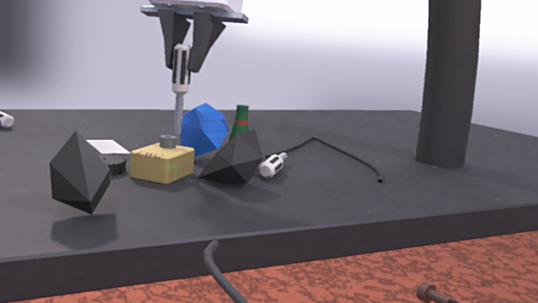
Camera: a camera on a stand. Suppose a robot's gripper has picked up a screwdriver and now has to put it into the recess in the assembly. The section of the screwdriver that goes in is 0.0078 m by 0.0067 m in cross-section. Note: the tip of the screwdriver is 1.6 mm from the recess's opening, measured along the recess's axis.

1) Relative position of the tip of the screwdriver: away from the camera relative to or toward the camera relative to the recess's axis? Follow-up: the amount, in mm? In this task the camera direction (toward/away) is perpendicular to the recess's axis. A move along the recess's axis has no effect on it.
Unclear from this view: probably between 1.0 mm away and 23.0 mm away. I'd look again from closer, or from another side.
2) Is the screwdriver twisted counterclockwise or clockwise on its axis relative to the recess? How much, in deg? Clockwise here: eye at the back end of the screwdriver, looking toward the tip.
Hard to tell from this view: somewhere between 50° clockwise and 10° counterclockwise. A closer look or another angle would help.
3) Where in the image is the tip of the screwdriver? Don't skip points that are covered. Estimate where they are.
[177, 133]
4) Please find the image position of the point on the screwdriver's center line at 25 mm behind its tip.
[178, 108]
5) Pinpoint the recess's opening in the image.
[168, 136]
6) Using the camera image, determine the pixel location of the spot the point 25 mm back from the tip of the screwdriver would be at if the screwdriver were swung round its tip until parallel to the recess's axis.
[178, 108]
